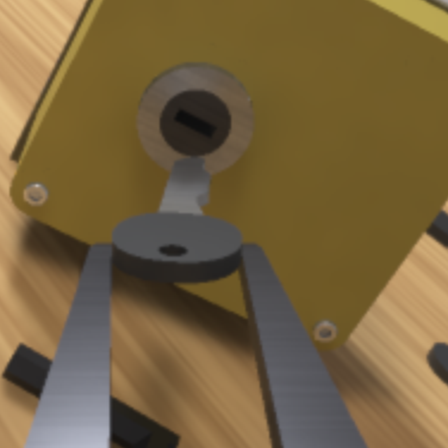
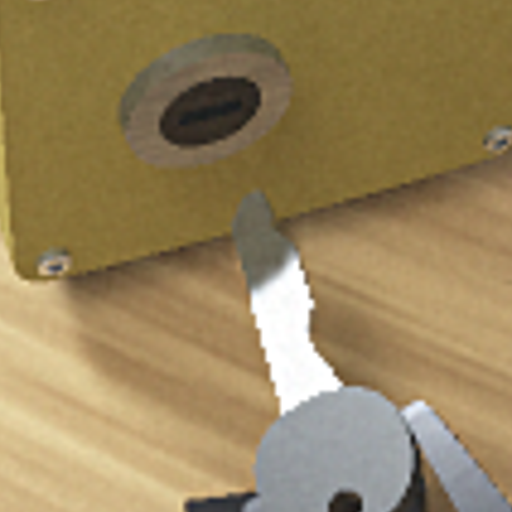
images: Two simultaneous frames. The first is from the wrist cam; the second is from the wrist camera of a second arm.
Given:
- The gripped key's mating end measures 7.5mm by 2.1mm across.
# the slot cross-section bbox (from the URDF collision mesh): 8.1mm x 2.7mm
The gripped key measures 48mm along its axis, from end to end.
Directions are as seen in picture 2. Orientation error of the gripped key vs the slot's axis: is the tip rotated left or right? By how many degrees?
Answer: 6.3° right

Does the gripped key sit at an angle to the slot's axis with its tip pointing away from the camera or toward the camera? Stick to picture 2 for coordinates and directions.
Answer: away

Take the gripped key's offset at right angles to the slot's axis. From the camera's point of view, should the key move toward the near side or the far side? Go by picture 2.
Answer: Toward the near side.

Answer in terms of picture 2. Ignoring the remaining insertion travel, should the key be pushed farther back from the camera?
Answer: No.

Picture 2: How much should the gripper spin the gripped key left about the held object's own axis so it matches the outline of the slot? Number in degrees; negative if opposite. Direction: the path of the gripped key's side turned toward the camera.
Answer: -26.5

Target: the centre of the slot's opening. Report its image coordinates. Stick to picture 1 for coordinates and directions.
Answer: (195, 123)

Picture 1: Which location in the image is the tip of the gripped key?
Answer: (197, 162)

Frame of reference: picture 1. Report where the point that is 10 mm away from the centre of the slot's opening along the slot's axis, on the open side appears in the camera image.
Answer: (196, 143)

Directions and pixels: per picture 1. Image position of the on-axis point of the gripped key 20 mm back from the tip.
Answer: (187, 200)

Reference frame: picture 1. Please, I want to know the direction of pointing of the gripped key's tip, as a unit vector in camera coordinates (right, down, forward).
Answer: [0.15, -0.31, 0.94]

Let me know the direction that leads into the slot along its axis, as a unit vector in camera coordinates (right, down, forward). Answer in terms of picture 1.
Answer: [0.06, -0.41, 0.91]

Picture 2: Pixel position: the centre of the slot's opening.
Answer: (210, 112)

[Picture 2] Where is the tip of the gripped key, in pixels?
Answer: (255, 197)

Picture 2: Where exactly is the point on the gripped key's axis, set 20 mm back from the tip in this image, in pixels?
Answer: (295, 330)

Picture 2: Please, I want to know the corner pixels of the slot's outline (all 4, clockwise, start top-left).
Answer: (180, 113), (241, 97), (240, 110), (179, 126)

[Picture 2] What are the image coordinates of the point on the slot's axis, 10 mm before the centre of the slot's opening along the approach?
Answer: (238, 173)

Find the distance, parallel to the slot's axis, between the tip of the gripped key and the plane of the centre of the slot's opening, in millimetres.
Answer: 12.6 mm

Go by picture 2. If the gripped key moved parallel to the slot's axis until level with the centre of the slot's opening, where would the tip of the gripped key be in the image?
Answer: (220, 119)

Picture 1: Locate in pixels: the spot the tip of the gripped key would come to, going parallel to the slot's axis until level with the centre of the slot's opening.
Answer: (196, 136)
